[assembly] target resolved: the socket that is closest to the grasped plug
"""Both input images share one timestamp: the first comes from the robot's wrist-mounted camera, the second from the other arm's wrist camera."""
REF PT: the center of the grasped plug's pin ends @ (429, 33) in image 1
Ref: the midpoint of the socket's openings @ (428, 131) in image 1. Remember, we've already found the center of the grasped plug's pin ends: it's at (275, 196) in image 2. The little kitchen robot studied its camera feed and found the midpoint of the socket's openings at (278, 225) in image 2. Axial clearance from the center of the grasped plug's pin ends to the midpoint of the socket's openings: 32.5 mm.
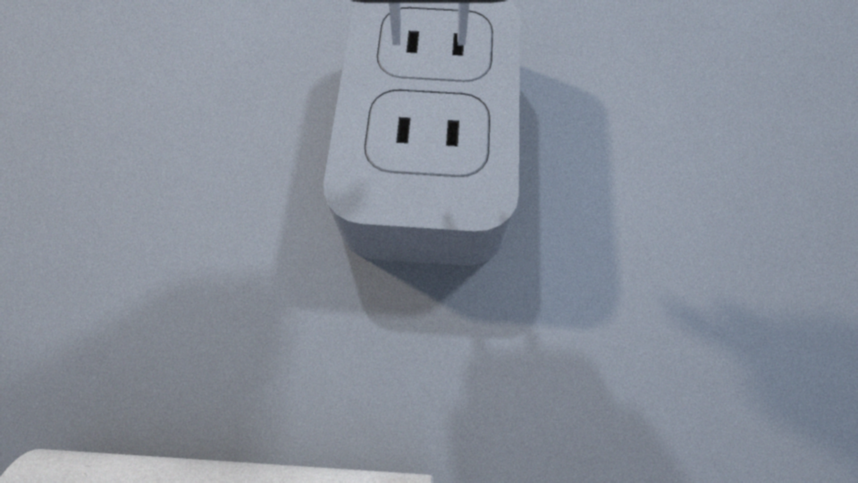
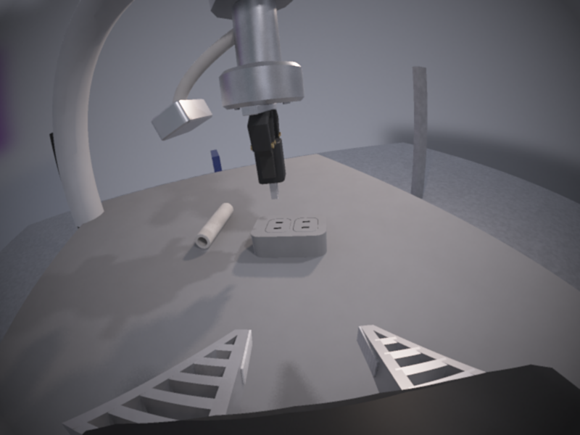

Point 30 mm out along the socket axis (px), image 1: (427, 46)
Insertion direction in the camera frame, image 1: [0.00, 0.37, 0.93]
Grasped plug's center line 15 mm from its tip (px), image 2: (273, 182)
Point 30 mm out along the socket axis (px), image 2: (274, 198)
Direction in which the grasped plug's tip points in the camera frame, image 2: [0.11, 0.89, 0.43]
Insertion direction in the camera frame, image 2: [0.10, 0.90, 0.43]
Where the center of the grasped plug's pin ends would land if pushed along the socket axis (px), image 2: (279, 225)
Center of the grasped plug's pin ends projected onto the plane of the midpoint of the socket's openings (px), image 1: (429, 128)
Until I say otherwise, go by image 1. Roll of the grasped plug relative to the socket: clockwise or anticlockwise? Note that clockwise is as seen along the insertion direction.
Anticlockwise
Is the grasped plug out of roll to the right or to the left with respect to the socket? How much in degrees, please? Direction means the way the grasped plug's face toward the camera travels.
Right, 4°
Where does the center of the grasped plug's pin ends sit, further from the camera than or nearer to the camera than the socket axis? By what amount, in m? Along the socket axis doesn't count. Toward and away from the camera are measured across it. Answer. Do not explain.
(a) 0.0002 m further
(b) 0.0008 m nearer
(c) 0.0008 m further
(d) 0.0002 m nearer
c
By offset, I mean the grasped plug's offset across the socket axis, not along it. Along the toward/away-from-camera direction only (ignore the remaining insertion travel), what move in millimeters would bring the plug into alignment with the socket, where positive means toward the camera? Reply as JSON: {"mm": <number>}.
{"mm": 0.8}
